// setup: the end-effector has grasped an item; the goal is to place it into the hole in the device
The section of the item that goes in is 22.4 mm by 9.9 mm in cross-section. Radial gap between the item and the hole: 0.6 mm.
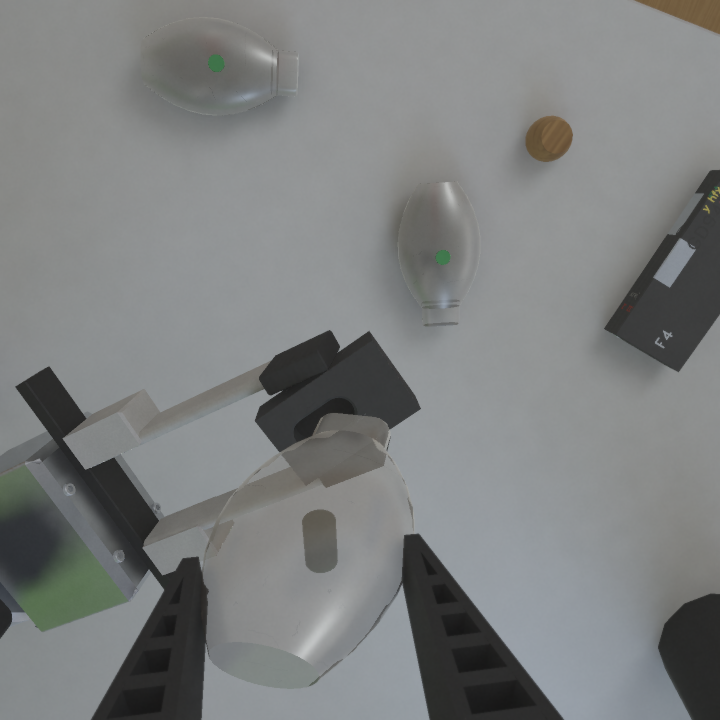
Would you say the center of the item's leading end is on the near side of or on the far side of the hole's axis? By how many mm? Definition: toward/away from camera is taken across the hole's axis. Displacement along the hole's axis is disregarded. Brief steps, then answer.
Tip at (354, 427), hole at (323, 423)
Gap along the axis ≈ 26.5 mm
Pushed straight in, it lands at (352, 401)
Its miss has a component of 21.7 px to the near side
Scale that way ≈ 2.75 px/mm
Offset = 21.7 / 2.75 = 7.9 mm
=> 7.9 mm to the near side

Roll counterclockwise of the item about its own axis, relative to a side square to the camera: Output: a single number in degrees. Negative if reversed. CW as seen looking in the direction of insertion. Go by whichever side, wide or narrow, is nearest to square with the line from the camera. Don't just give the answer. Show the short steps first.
Across its tip, its midline runs from (321, 424) to (388, 431)
Square to the camera, that would run from (322, 415) to (387, 440)
So it's rolled about 19° counterclockwise
=> +19

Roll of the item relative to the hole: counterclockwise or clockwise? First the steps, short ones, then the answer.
Across its tip, its midline runs from (321, 424) to (388, 431)
Matched to the hole, that would run from (328, 441) to (382, 414)
So it's rolled about 35° clockwise
=> clockwise

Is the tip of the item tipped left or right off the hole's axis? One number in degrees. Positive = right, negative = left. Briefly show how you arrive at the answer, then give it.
Tip at (354, 427)
50 mm back along its center line: (308, 546)
If it were straight, that would be at (362, 503)
The difference has a component of 55.4 px left
At about 4.33 px/mm, that's 55.4 / 4.33 = 12.8 mm
Its rear end leans asin(12.8 / 50) = 15° that way, so its tip points right
=> +15

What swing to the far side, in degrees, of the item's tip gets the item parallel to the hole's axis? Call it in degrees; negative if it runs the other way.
+14
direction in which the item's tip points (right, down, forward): [0.21, -0.47, 0.86]
